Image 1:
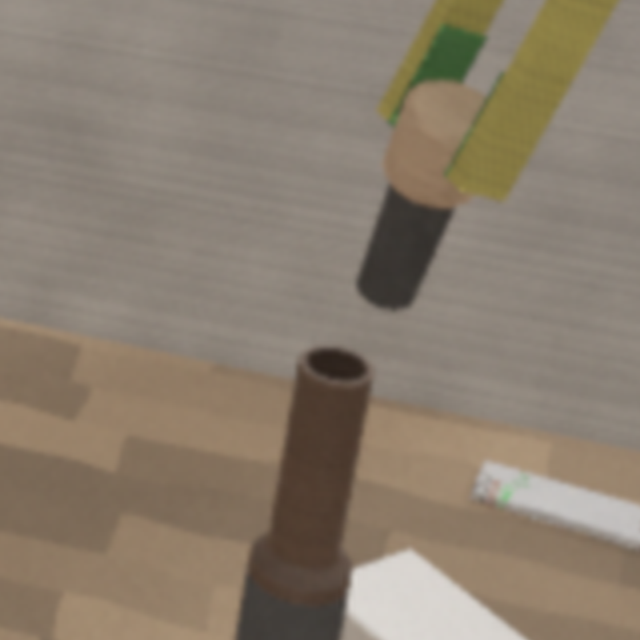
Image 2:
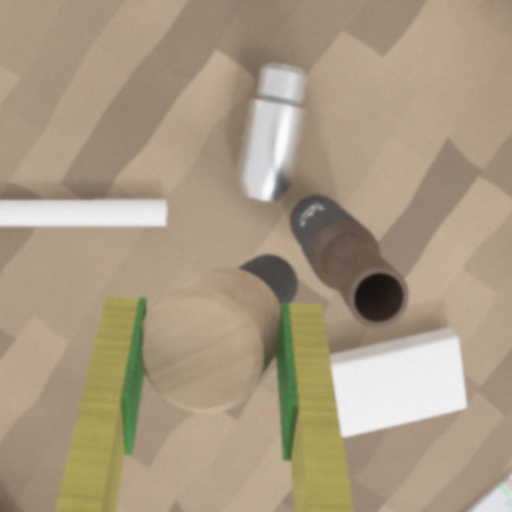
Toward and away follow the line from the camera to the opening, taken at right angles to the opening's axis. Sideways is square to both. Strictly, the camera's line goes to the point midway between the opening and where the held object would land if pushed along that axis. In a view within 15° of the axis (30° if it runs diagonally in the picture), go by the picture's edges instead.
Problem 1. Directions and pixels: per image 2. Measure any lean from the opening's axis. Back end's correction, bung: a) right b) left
a

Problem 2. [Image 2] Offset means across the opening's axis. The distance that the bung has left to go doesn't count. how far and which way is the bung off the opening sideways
27.7 mm left

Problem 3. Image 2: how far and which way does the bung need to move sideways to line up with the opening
27.7 mm right

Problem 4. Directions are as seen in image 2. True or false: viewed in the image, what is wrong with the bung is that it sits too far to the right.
False

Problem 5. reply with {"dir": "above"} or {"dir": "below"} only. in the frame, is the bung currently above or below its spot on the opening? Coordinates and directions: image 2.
{"dir": "above"}
